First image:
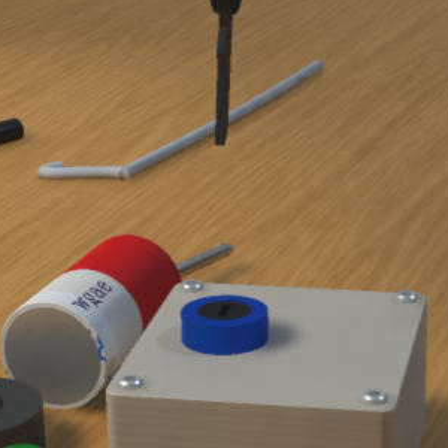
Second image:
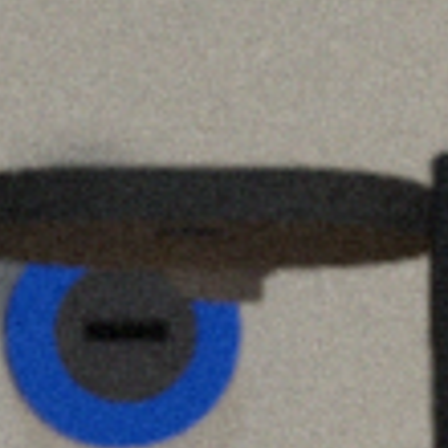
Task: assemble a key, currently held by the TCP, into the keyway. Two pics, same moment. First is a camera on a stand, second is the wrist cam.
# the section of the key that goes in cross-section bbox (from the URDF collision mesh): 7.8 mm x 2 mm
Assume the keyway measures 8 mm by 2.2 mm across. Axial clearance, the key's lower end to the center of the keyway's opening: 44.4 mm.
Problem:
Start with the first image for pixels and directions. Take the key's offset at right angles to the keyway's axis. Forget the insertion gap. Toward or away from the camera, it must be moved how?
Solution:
Away from the camera
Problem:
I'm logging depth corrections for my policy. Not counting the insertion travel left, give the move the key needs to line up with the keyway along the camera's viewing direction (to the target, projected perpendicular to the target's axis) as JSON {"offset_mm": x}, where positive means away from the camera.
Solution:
{"offset_mm": 3.4}
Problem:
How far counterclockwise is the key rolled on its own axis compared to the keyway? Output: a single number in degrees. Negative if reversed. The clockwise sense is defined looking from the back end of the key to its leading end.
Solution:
-1
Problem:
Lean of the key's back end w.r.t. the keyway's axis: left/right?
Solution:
right
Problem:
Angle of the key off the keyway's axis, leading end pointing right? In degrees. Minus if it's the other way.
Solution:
-4
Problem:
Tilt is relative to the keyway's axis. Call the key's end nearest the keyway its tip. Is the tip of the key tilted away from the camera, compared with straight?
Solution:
No
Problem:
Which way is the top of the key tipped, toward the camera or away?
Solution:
away
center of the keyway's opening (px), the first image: (224, 310)
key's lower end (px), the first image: (219, 145)
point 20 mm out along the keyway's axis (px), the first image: (222, 236)
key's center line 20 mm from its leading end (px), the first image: (223, 62)
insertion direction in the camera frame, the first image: [0.02, 0.93, 0.37]
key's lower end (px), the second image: (241, 291)
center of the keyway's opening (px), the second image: (126, 330)
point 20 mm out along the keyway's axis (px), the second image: (155, 318)
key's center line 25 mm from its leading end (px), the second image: (220, 258)
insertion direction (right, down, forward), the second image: [-0.23, 0.14, 0.96]
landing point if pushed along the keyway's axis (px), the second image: (161, 324)
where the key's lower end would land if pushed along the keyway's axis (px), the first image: (224, 315)
